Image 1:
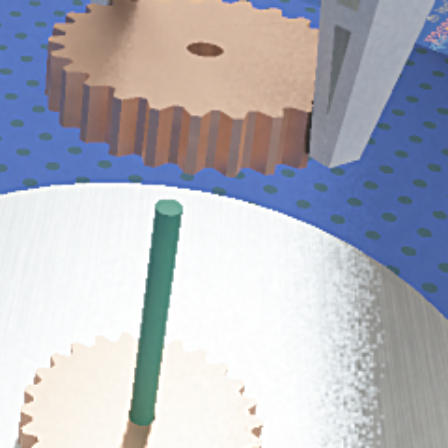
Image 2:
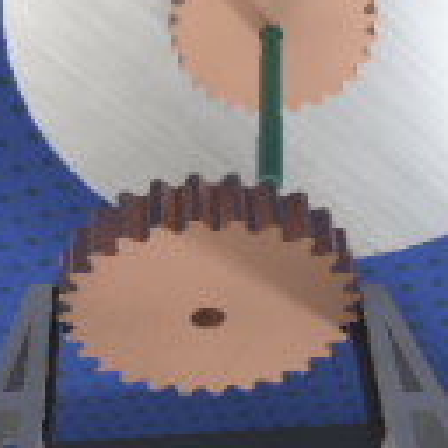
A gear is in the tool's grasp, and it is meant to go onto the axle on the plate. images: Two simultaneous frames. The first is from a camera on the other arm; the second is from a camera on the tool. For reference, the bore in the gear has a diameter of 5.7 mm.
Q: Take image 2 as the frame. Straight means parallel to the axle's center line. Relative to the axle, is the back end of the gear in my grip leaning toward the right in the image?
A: Yes

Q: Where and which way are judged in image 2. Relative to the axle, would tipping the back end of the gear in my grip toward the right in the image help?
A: No

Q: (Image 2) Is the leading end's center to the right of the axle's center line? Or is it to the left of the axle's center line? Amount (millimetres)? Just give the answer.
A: 10.9 mm left

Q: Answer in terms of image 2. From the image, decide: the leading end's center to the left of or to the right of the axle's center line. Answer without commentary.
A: left

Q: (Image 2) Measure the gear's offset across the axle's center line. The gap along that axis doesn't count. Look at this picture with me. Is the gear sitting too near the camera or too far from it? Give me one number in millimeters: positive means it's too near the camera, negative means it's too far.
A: +7.1 mm

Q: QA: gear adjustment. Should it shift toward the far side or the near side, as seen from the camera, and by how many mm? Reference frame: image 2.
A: Far side, 7.1 mm

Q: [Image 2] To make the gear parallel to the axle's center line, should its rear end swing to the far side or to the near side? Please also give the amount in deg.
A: 4° to the near side

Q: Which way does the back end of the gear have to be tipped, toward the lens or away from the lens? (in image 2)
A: Toward the lens
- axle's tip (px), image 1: (169, 206)
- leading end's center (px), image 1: (198, 103)
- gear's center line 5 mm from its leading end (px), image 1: (202, 73)
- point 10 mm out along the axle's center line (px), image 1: (175, 160)
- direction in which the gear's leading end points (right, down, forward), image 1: [-0.07, 0.90, 0.43]
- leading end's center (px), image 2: (205, 272)
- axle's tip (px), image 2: (270, 184)
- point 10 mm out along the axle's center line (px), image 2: (269, 220)
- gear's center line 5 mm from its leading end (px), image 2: (206, 297)
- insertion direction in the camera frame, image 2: [0.10, -0.72, 0.69]
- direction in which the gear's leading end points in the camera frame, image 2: [0.00, -0.76, 0.65]
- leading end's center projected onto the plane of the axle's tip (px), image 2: (214, 154)
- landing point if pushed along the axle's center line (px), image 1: (177, 253)

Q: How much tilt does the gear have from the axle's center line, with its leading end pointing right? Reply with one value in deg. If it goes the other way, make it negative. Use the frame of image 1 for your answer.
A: 1

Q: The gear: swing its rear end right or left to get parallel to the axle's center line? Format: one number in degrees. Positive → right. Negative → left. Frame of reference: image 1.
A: 1
